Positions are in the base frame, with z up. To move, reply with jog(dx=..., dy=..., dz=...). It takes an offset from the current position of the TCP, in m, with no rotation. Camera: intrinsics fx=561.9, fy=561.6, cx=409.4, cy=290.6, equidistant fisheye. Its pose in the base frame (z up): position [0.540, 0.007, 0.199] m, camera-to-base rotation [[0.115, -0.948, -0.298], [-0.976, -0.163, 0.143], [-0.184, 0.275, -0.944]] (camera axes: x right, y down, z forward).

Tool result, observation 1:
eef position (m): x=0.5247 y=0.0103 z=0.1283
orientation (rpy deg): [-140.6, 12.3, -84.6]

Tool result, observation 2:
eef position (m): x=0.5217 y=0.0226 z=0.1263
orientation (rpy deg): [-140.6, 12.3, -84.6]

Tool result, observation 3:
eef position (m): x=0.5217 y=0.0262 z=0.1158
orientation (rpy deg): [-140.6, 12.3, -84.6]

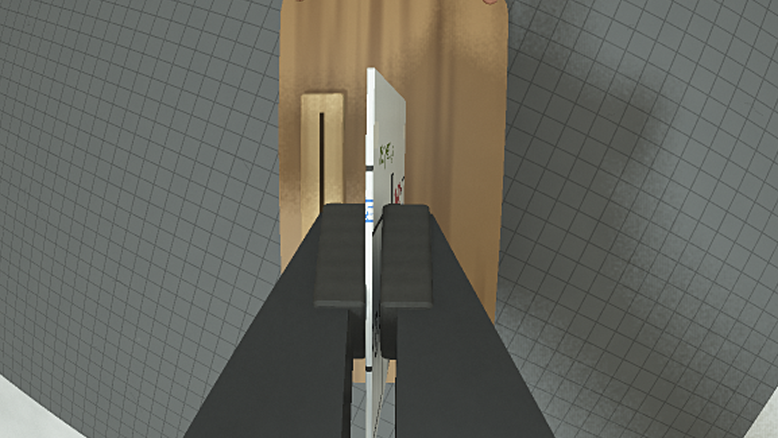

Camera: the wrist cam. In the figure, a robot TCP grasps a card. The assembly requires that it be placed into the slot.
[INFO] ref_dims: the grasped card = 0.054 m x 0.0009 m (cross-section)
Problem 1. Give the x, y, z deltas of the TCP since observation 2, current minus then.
x=0.0000 y=0.0036 z=-0.0105
